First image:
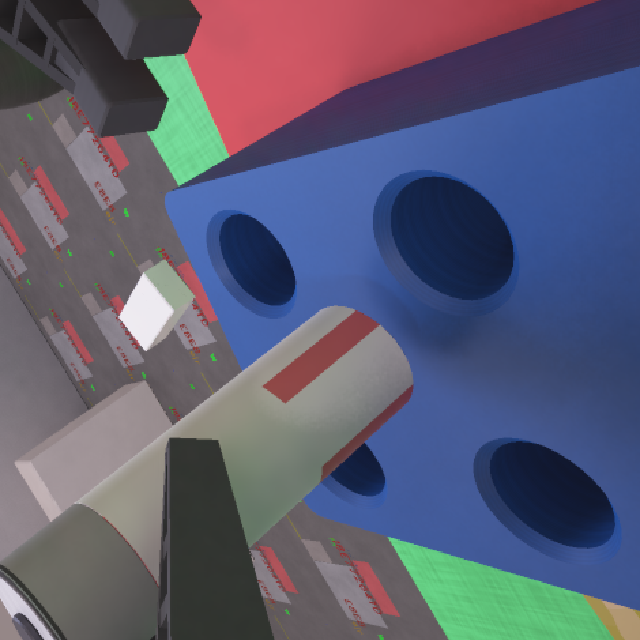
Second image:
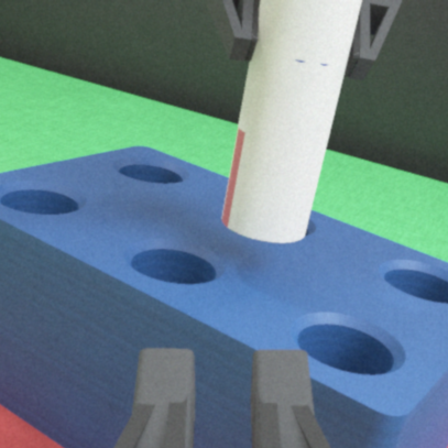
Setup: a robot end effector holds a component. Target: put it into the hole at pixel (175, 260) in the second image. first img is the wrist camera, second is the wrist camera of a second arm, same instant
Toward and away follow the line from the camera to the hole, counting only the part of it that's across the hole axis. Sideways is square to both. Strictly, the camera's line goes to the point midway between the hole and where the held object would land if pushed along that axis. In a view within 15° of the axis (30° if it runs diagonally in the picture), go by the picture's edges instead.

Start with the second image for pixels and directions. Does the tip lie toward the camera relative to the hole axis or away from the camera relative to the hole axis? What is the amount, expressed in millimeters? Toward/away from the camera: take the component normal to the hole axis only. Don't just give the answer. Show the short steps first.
The second image: tip at (263, 227), hole at (175, 260)
The first image: tip at (360, 357), hole at (440, 245)
Let g be the gap along the axis, d the offset away from the second image's camera, and s the offset to the right in the second image
s ≈ 20.1 mm
In the second image it looks 11.5 mm out along the axis: 0.91 g + 0.42 d - 0.03 s = 11.5
In the first image it looks 6.9 mm across the axis (down is positive): 0.99 d + 0.11 s = 6.9
Solving: g = 11.1 mm, d = 4.7 mm
Answer: away, 4.7 mm
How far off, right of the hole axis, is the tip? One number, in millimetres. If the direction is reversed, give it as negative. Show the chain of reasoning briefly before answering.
Tip at (263, 227), hole at (175, 260)
Gap along the axis ≈ 11.1 mm
Pushed straight in, it lands at (254, 267)
Its miss has a component of 79.3 px right
Scale that way ≈ 3.95 px/mm
Offset = 79.3 / 3.95 = 20.1 mm
Answer: 20.1
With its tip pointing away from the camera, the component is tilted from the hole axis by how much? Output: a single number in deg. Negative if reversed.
-1
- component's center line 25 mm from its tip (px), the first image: (261, 442)
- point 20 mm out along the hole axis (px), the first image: (358, 308)
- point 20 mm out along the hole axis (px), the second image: (186, 183)
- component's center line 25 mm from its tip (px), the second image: (284, 125)
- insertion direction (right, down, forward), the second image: [-0.16, 0.85, 0.50]
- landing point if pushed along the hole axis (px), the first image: (401, 325)
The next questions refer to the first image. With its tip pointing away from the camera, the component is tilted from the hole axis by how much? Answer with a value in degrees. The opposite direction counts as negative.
0
